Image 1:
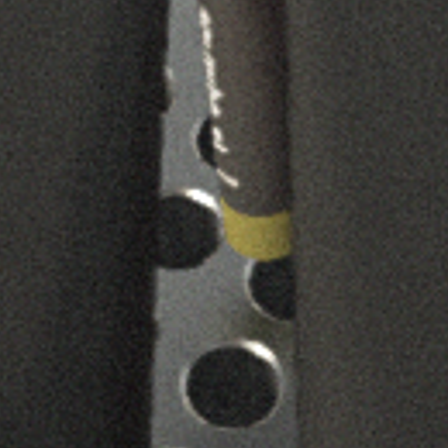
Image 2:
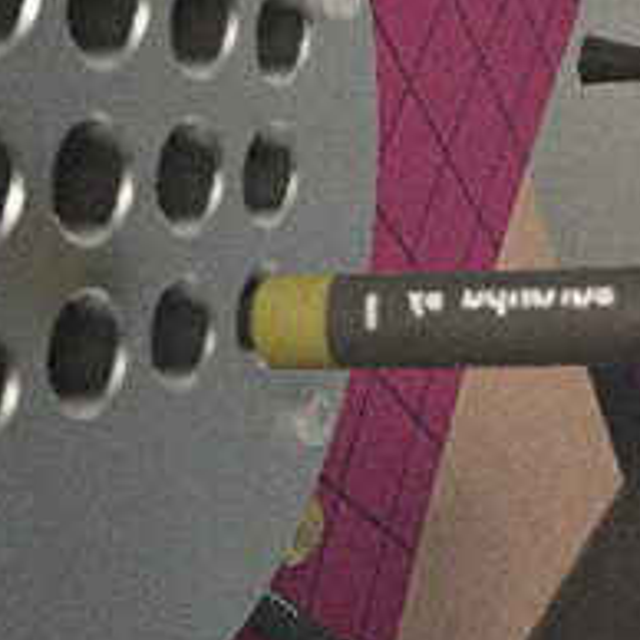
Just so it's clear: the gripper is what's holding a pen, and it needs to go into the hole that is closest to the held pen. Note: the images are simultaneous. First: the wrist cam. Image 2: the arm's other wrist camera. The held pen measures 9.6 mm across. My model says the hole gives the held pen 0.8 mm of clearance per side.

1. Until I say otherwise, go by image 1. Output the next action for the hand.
Swing the pen's rear end 3 deg right and 11 deg toward the camera, pivoting on its leading end. Move the pen 3.2 mm right. Then slide it straight in.
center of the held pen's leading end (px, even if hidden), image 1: (266, 234)
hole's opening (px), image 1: (293, 279)
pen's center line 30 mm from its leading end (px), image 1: (248, 50)
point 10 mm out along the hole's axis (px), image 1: (293, 242)
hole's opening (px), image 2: (184, 332)
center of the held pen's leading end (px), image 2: (265, 322)
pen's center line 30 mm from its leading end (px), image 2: (543, 317)
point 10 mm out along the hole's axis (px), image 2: (258, 347)
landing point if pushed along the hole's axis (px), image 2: (178, 306)
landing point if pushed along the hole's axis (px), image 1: (267, 278)

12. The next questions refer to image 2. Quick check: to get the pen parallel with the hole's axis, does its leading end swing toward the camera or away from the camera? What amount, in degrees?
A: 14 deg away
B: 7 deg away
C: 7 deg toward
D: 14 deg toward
B

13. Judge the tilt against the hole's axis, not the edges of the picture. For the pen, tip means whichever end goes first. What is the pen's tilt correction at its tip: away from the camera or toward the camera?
The tip needs 7° away from the camera.
